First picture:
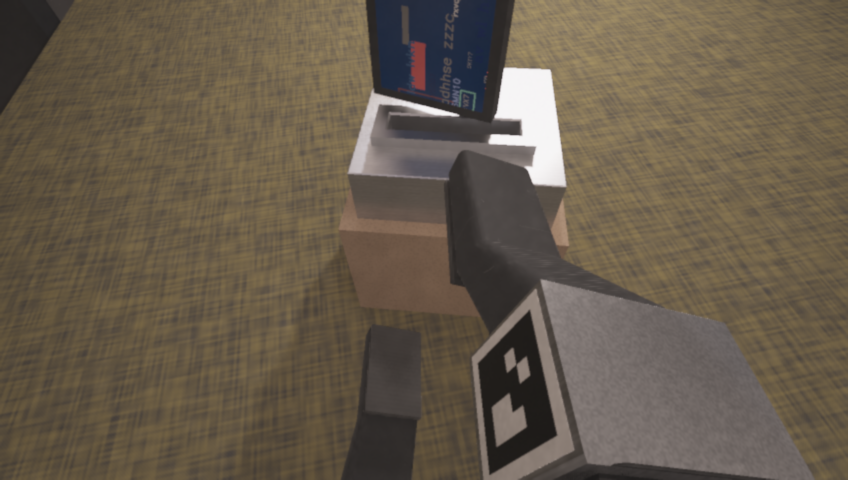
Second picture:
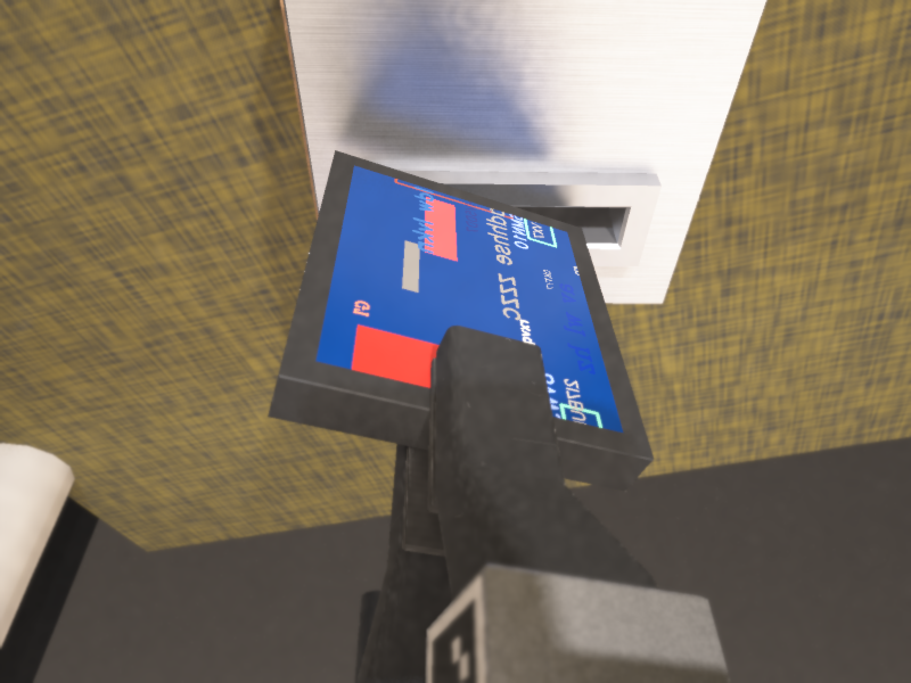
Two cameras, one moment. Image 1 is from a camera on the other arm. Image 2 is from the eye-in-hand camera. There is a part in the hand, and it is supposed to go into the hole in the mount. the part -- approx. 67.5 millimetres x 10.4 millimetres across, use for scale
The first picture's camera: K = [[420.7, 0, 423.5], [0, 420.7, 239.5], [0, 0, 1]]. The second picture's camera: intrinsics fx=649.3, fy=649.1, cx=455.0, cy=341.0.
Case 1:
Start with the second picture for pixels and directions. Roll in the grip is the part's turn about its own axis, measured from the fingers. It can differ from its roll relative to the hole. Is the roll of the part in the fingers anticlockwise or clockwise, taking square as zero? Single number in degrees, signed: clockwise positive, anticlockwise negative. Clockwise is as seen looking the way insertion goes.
0

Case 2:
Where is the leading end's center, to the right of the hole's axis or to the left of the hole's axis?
left

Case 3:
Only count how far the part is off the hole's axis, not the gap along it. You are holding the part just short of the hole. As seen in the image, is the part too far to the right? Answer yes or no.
No

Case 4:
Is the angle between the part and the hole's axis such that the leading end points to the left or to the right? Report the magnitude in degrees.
1 degree left

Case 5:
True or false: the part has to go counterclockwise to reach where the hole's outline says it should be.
True.

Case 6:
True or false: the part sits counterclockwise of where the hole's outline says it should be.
False.

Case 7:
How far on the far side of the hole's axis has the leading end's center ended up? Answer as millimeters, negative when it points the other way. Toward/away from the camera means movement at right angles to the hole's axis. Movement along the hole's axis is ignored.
-11

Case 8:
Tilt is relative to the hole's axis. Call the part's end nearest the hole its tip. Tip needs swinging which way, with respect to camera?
Toward the camera.

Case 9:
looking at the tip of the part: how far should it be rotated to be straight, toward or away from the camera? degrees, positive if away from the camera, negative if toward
-5°
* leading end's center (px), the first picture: (433, 103)
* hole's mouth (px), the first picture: (454, 123)
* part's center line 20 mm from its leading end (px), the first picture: (434, 67)
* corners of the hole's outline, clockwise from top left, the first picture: (390, 113), (520, 119), (521, 135), (386, 128)
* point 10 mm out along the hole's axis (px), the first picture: (454, 107)
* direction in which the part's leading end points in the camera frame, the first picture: [-0.01, 0.66, 0.75]
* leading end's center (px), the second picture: (457, 207)
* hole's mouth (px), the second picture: (498, 227)
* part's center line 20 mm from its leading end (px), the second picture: (459, 250)
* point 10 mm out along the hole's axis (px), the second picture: (500, 249)
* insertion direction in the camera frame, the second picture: [-0.01, -0.73, 0.69]
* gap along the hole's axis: 5 mm
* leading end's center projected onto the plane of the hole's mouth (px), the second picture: (457, 196)
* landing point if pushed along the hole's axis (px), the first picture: (433, 111)
